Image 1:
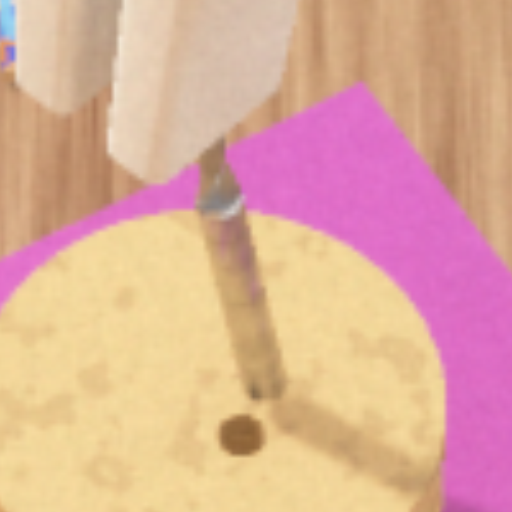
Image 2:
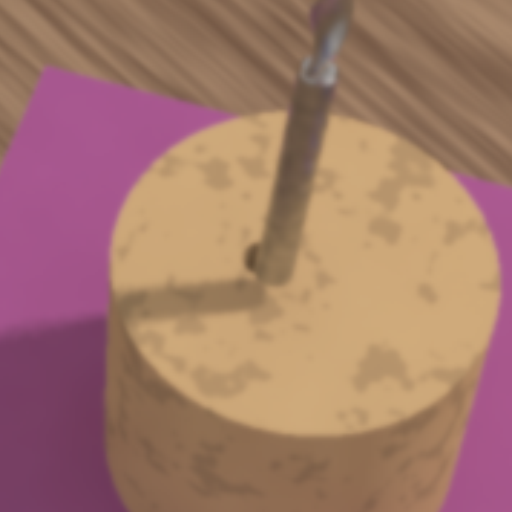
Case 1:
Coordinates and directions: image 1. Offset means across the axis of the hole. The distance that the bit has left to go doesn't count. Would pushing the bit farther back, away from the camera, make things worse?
Yes
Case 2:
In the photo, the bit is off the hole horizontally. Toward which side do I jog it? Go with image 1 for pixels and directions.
The left side
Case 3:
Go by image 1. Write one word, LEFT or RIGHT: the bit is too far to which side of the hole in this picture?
RIGHT
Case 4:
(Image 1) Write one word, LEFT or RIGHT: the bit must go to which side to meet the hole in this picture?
LEFT
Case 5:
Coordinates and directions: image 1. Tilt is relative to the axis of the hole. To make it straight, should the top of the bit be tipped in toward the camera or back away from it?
It should be tipped 2.4 degrees back away from the camera.
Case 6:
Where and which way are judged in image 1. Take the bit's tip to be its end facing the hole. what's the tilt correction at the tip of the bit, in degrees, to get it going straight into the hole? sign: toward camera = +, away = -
+2.4°
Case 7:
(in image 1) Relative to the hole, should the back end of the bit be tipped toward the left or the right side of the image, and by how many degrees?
Toward the right side, 7.8 degrees
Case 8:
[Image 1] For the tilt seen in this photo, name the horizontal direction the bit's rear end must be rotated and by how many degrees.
Right, 7.8°
